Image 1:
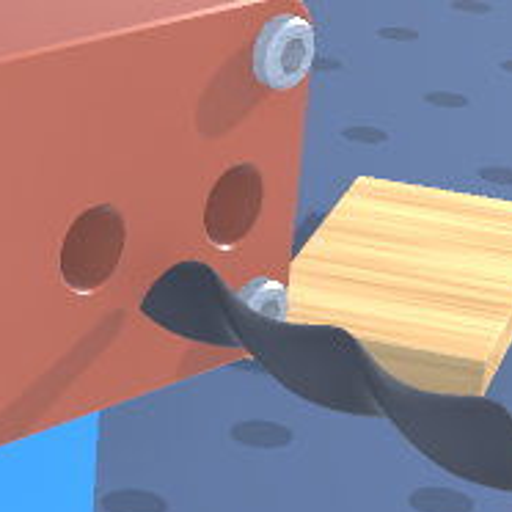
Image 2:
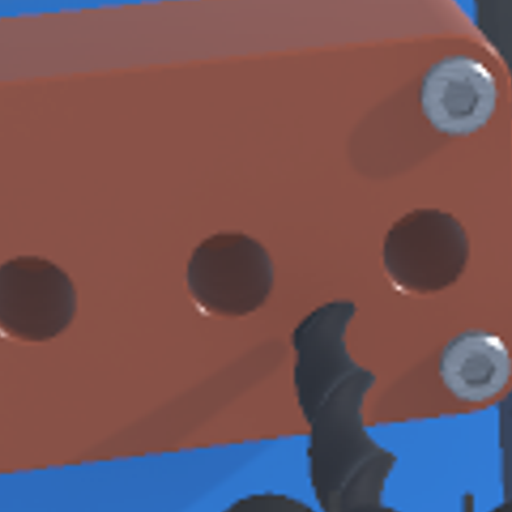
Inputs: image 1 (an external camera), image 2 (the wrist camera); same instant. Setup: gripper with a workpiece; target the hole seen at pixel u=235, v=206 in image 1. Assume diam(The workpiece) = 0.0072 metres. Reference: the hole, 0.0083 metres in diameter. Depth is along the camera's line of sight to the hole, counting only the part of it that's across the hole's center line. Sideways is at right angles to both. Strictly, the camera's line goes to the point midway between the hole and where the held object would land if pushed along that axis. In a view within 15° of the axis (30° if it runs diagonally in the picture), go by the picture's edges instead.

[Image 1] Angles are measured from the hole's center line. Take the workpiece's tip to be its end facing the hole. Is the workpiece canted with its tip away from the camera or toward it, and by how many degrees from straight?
Tip away from the camera, 2°
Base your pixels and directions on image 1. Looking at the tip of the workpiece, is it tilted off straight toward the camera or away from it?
Away
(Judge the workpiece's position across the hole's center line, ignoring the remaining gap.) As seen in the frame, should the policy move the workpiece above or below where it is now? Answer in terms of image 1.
Above
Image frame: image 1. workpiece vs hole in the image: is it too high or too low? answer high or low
low
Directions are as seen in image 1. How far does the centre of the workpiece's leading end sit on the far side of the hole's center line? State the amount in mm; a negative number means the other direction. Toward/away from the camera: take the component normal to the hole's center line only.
-7
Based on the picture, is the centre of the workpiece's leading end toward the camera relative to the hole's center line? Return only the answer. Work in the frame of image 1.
Yes
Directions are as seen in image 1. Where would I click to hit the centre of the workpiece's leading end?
(166, 287)
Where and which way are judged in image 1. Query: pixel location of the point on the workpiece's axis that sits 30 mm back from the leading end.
(396, 399)
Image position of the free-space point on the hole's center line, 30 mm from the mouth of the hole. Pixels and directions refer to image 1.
(474, 305)
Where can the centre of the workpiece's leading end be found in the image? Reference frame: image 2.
(323, 324)
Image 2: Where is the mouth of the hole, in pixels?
(425, 253)
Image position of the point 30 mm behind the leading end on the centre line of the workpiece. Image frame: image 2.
(349, 448)
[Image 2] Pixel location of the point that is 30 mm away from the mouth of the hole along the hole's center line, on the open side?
(482, 364)
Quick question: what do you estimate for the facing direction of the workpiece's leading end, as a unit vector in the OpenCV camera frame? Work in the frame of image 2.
[-0.12, -0.50, 0.86]
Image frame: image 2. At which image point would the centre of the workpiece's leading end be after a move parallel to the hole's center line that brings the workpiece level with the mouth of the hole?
(321, 318)
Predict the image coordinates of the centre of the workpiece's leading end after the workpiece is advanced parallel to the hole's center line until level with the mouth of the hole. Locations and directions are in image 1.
(154, 281)
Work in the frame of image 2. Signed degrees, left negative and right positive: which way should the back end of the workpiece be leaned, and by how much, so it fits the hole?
+2°
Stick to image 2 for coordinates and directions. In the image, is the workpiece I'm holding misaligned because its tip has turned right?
Yes
